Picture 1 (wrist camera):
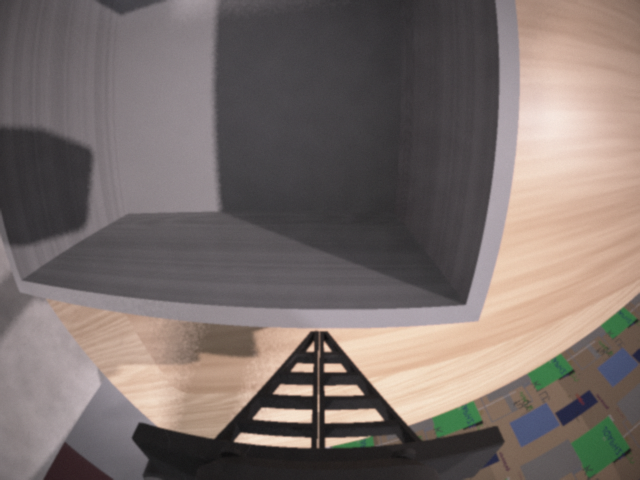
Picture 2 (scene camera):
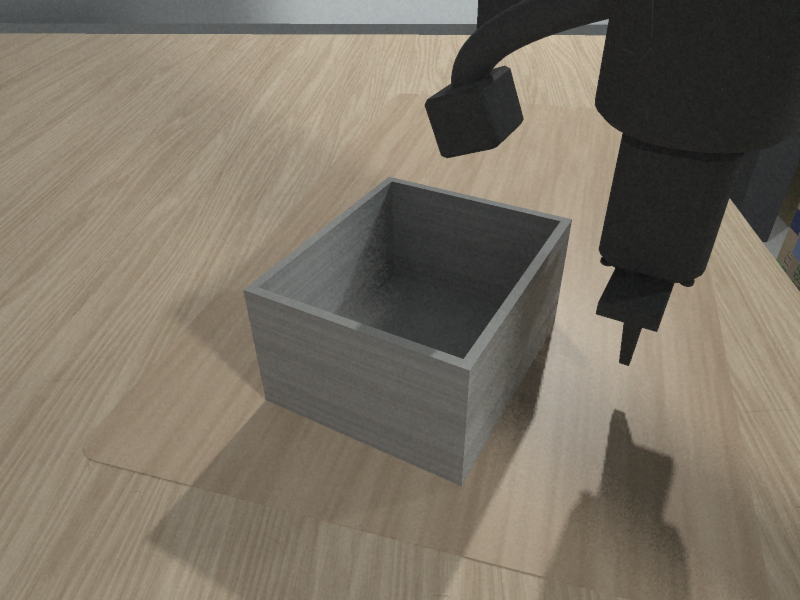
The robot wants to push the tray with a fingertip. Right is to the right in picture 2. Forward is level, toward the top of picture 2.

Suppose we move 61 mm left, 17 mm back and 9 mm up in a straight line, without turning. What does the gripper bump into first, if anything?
The tray
